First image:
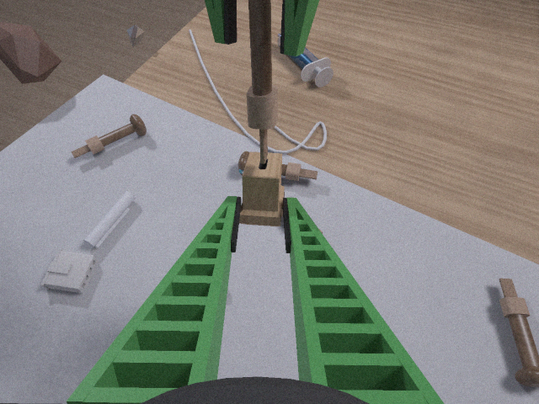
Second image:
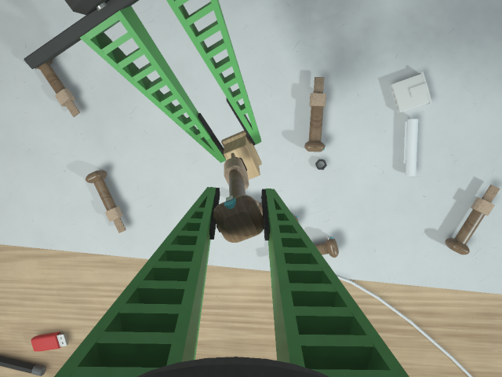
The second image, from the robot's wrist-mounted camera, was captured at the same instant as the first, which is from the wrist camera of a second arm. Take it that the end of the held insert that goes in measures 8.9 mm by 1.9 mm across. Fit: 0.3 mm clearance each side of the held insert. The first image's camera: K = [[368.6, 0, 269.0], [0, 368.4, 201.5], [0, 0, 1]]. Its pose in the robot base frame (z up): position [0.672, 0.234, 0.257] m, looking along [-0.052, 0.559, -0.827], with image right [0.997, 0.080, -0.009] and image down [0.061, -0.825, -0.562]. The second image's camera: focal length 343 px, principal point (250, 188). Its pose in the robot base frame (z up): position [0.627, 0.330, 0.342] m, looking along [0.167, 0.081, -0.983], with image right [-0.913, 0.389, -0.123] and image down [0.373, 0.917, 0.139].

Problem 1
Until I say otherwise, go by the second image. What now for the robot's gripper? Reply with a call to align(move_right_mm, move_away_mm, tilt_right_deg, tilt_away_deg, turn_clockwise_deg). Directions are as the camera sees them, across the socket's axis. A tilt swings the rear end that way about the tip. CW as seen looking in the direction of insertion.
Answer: align(4.1, 6.4, -2, 1, -1)

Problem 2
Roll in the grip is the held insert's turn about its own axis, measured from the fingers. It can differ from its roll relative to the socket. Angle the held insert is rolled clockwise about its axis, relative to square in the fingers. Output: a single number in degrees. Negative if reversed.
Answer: -24
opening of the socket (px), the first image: (263, 163)
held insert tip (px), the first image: (264, 158)
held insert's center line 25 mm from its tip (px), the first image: (262, 94)
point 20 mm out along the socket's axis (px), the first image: (263, 117)
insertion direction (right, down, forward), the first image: [-0.02, 0.83, 0.56]
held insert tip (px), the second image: (235, 159)
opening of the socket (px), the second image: (242, 165)
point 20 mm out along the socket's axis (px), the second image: (242, 180)
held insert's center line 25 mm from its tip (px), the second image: (236, 178)
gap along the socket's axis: 6 mm
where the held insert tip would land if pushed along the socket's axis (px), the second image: (235, 155)
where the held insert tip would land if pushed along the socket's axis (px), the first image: (264, 172)
